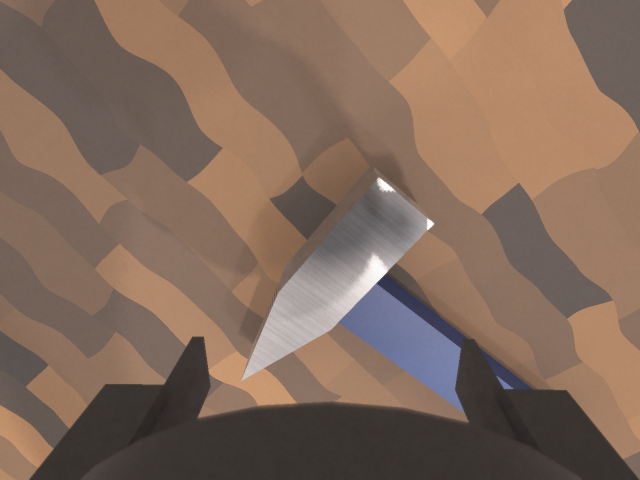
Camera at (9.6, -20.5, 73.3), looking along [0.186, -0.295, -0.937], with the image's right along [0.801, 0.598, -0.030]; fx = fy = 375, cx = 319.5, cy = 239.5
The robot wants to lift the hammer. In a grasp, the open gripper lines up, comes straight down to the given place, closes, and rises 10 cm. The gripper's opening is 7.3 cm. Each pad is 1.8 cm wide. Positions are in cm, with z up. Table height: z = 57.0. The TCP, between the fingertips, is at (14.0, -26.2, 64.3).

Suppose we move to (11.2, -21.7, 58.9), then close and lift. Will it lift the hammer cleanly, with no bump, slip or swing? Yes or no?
No
